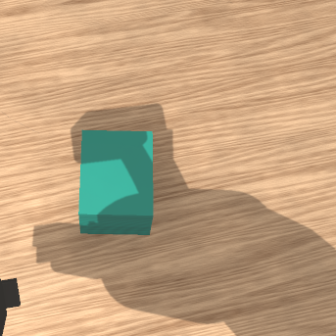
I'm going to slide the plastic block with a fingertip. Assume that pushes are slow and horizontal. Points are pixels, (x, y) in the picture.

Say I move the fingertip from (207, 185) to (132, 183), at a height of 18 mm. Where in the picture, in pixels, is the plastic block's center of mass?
(116, 183)

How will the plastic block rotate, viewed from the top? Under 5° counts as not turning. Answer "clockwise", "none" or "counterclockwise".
none
